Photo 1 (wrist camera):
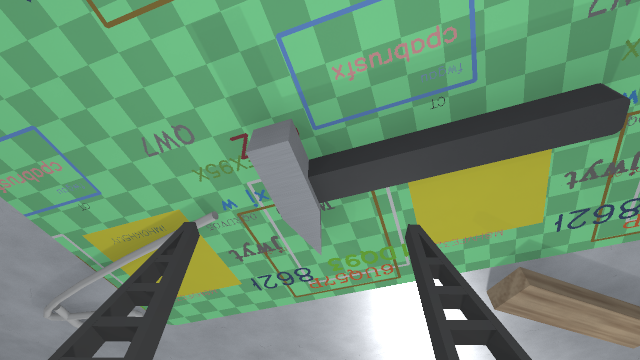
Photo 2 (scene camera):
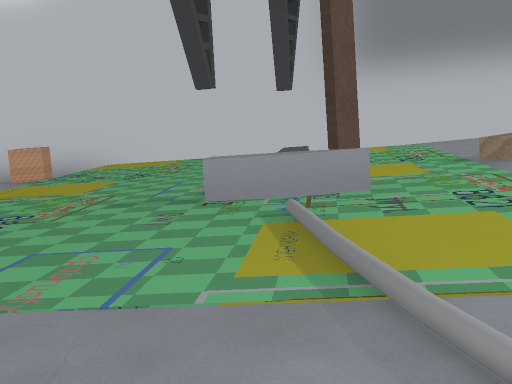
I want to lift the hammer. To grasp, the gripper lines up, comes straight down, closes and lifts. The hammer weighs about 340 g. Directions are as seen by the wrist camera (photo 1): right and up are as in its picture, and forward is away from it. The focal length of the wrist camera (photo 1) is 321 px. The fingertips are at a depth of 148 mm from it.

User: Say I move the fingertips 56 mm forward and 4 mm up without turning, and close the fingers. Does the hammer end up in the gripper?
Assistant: Yes.

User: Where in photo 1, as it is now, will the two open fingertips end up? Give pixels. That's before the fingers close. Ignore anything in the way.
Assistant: [231, 208] and [382, 210]

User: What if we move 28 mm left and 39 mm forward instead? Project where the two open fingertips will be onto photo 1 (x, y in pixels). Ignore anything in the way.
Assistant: [174, 218] and [339, 220]

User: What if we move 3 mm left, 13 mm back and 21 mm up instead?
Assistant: [179, 183] and [408, 186]
